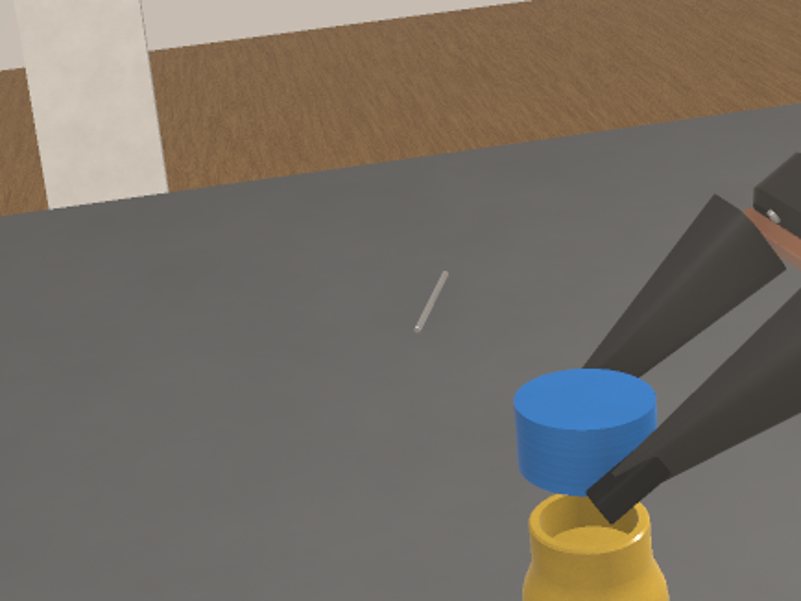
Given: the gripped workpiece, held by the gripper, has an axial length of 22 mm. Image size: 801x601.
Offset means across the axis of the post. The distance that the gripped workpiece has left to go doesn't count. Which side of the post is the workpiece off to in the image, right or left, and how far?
Right, 1 mm
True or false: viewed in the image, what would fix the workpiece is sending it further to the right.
False
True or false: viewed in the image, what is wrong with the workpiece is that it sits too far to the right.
True
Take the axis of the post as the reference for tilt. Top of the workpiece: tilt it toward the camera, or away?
Toward
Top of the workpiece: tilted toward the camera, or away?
Away
